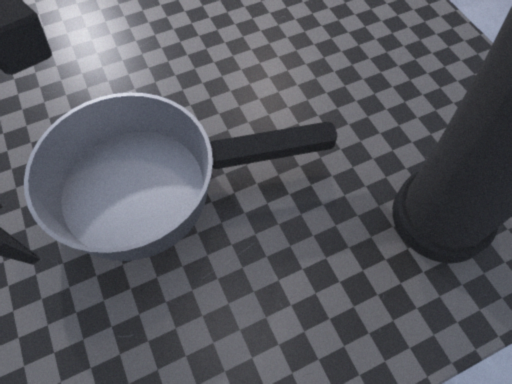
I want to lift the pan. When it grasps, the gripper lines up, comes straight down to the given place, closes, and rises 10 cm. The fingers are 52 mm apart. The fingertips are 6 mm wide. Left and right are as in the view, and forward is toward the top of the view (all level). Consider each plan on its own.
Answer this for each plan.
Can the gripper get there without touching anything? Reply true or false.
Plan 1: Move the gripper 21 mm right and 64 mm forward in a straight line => true
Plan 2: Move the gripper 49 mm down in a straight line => true
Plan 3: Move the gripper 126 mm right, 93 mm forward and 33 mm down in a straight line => false
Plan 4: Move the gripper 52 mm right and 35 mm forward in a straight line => true
